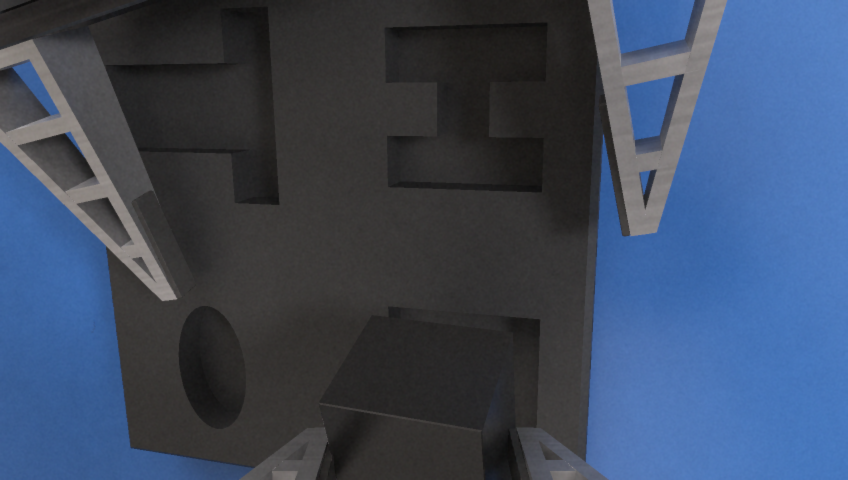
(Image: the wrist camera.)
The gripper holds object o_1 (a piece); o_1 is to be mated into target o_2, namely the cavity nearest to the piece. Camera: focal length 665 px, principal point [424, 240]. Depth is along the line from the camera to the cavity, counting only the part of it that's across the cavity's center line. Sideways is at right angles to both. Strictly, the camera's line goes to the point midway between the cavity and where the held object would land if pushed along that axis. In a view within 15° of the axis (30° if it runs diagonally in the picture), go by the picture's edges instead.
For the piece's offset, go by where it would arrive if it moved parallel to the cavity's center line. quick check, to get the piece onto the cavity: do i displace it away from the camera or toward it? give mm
away from the camera, 10.2 mm
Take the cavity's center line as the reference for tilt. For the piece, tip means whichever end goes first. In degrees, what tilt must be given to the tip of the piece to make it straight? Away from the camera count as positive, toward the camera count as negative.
+17°
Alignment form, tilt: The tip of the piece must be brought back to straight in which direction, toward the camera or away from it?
The tip must be brought back 17° away from the camera.
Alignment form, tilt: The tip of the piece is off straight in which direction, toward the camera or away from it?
The tip is off straight by 17° toward the camera.
